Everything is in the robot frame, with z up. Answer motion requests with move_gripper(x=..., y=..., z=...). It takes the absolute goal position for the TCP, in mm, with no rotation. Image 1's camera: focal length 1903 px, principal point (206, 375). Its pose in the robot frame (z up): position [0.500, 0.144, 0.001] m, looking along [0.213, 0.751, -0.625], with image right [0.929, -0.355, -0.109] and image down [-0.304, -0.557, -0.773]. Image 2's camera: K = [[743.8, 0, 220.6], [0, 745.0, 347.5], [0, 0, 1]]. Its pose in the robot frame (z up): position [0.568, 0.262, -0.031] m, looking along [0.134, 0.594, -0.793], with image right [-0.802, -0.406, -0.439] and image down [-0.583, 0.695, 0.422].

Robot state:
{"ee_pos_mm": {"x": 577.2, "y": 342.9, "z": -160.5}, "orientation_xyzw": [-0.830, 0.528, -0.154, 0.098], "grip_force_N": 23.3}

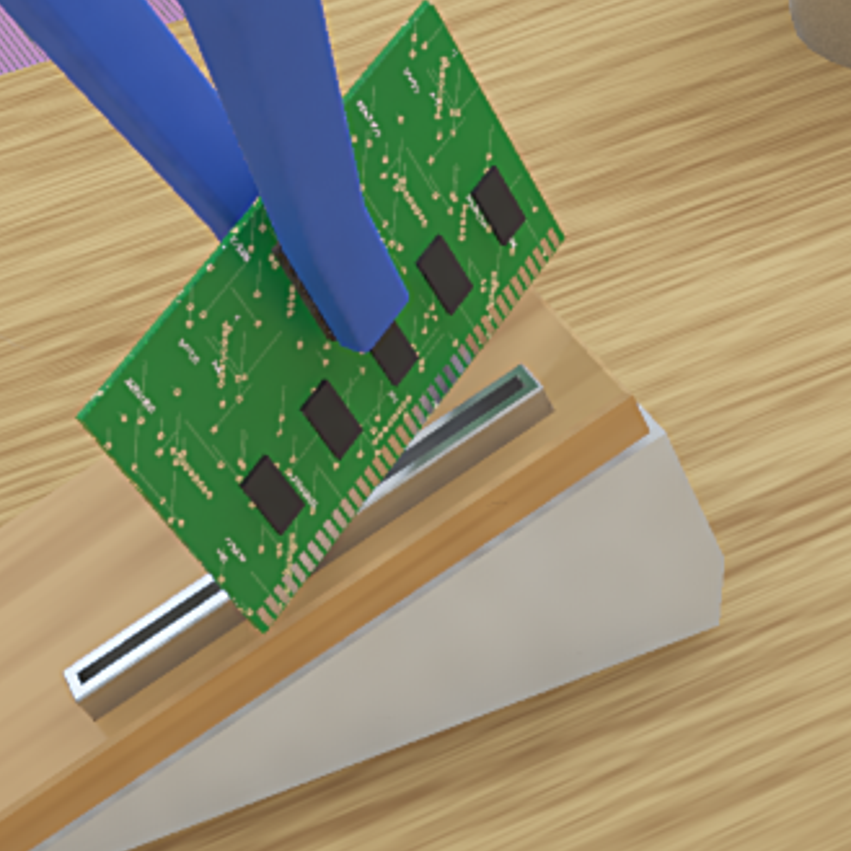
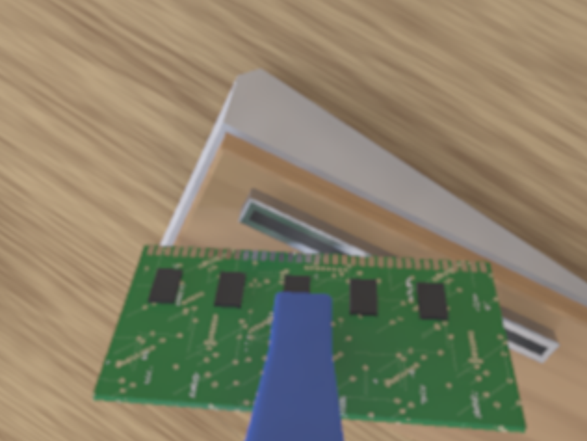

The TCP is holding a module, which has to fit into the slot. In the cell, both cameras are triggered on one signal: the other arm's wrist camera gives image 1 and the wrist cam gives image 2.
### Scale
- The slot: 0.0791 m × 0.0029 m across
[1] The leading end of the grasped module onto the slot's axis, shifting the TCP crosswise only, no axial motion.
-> move_gripper(x=555.6, y=341.4, z=-168.8)
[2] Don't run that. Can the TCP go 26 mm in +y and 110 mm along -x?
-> move_gripper(x=467.2, y=368.9, z=-160.5)
